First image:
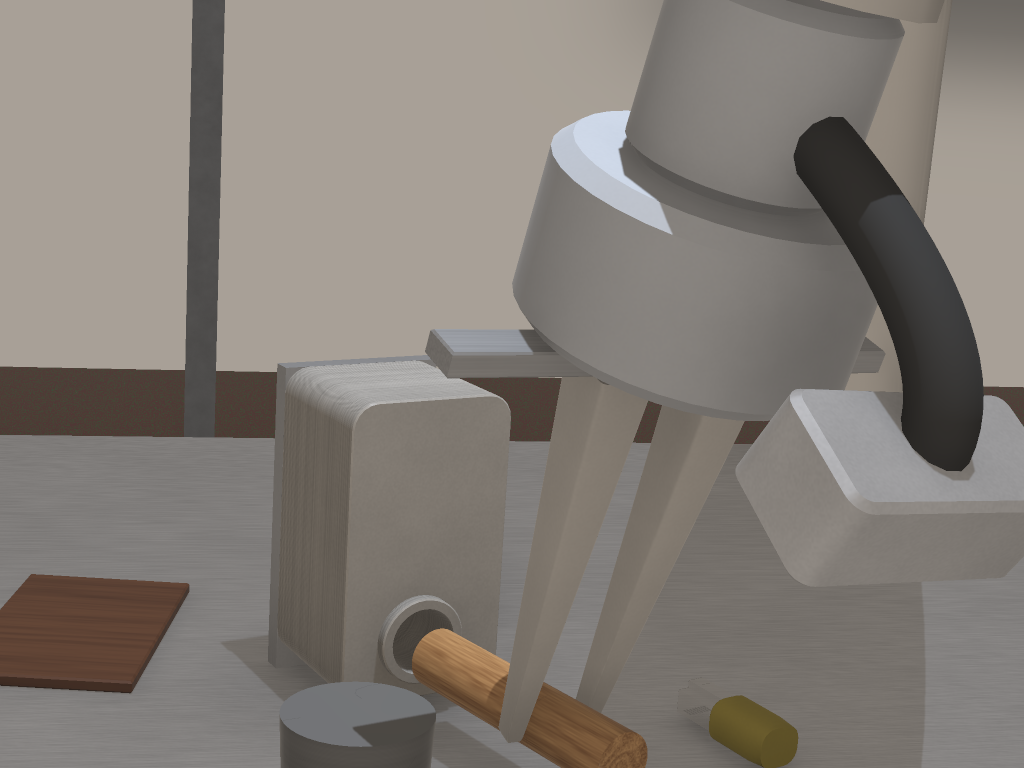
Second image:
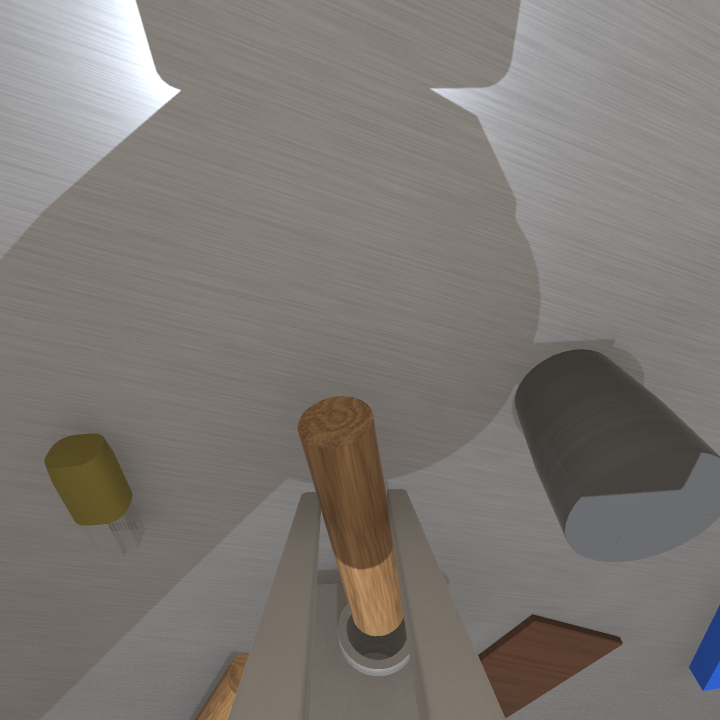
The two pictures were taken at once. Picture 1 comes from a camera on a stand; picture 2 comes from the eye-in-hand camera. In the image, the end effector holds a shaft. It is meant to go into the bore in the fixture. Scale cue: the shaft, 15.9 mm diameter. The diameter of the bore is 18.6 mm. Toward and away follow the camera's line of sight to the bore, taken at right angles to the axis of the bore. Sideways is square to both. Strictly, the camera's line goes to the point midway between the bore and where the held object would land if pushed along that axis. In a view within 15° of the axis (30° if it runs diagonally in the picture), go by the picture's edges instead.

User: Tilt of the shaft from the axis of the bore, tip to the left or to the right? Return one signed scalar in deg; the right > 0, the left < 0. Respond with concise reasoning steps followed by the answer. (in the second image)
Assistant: Tip at (378, 608)
50 mm back along its center line: (352, 497)
If it were straight, that would be at (381, 494)
The difference has a component of 28.2 px to the left
At about 4.24 px/mm, that's 28.2 / 4.24 = 6.7 mm
Its tail end leans asin(6.7 / 50) = 8° that way, so its tip points to the right
=> +8

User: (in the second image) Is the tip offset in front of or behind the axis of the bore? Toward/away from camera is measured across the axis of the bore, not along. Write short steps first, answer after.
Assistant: The second image: tip at (378, 608), bore at (377, 626)
The first image: tip at (436, 657), bore at (423, 641)
Let g be the gap along the axis, d the offset away from the second image's camera, and s the offset to the right in the second image
s ≈ 0.1 mm
In the second image it looks 4.8 mm out along the axis: 0.45 g + 0.89 d = 4.8
In the first image it looks 1.2 mm across the axis (down is positive): 0.86 d + 0.52 s = 1.2
Solving: g = 8.0 mm, d = 1.3 mm
=> Behind

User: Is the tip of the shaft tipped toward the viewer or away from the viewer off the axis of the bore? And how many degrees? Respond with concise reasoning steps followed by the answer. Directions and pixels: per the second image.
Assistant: If it were straight, the shaft would be seen about 29° from end-on
It's seen about 29° from end-on
Its tail end leans 29 - 29 = 0°
=> 0°
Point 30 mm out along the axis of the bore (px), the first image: (477, 682)
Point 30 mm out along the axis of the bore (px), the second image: (378, 568)
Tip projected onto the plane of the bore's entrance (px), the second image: (377, 622)
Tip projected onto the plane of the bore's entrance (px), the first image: (422, 646)
